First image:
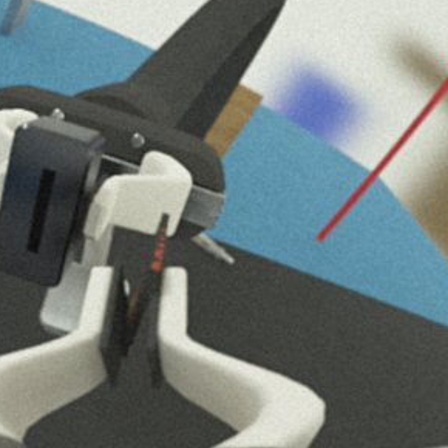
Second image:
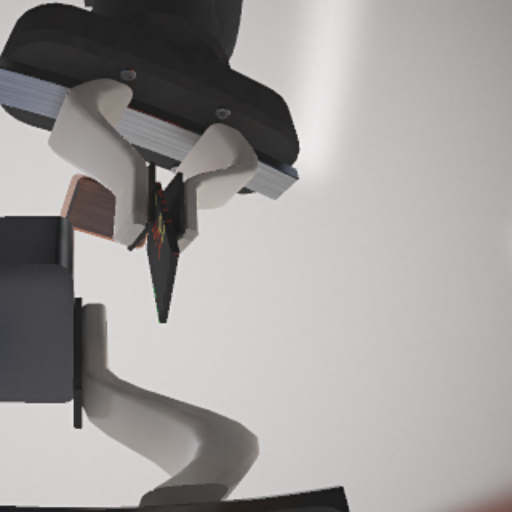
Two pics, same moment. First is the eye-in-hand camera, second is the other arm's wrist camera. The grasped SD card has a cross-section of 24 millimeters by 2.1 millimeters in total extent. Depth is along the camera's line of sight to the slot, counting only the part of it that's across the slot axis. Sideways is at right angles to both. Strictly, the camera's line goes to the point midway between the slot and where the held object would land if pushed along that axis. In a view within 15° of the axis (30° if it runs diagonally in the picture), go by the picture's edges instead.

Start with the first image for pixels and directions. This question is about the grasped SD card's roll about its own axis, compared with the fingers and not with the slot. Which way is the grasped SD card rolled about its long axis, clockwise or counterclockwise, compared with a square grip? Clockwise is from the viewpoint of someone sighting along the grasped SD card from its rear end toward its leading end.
clockwise
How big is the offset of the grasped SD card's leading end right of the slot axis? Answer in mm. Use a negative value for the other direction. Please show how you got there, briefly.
Leading end at (152,252), slot at (40,212)
Gap along the axis ≈ 1.5 mm
Pushed straight in, it lands at (152,249)
Its miss has a component of 116.9 px right
Scale that way ≈ 3.62 px/mm
Offset = 116.9 / 3.62 = 32.3 mm
Answer: 32.3
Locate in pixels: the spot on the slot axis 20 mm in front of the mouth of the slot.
(12,241)
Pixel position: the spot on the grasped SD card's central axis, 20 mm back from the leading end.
(143,288)
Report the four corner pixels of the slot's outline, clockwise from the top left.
(43,167), (56,171), (38,254), (25,250)
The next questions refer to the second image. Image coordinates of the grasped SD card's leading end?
(168,290)
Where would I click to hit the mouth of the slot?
(31,294)
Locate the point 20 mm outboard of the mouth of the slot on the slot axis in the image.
(37,242)
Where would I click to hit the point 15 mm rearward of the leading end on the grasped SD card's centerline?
(160,251)
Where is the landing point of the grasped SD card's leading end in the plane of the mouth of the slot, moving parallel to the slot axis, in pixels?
(169,294)
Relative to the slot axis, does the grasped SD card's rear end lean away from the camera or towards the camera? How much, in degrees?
0 deg
